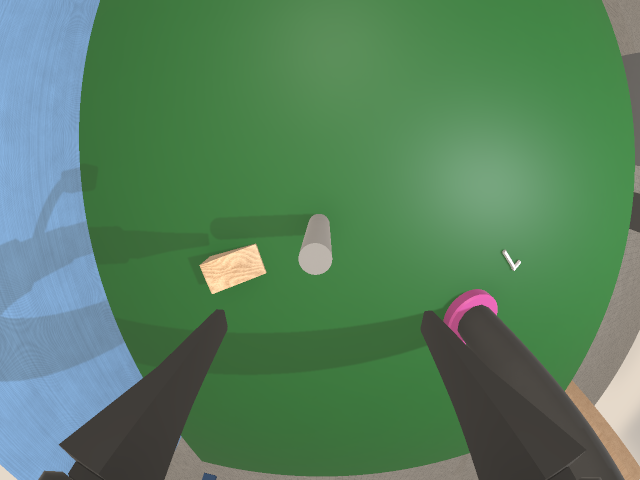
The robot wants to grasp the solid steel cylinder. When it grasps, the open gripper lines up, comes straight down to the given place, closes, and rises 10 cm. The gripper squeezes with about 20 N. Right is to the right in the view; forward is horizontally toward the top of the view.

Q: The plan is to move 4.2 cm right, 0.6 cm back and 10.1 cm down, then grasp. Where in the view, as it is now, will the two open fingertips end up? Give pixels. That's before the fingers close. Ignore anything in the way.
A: (315, 260) and (425, 260)

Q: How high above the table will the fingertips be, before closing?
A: 8.4 cm

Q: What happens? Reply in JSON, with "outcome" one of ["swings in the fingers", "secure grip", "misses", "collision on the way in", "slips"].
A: {"outcome": "collision on the way in"}

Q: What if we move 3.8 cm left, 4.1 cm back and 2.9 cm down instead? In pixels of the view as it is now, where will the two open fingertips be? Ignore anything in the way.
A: (200, 338) and (341, 348)

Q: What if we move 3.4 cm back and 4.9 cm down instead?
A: (255, 320) and (392, 321)

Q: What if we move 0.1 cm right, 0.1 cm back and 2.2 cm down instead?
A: (240, 299) and (411, 300)

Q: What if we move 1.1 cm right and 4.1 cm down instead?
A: (263, 284) and (416, 284)

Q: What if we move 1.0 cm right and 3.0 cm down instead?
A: (257, 292) and (420, 292)

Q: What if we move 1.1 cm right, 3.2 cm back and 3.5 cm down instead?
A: (265, 330) and (411, 329)

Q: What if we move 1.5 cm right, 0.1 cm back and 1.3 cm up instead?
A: (247, 339) and (457, 334)

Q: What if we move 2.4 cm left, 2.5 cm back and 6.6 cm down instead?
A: (231, 296) and (358, 299)
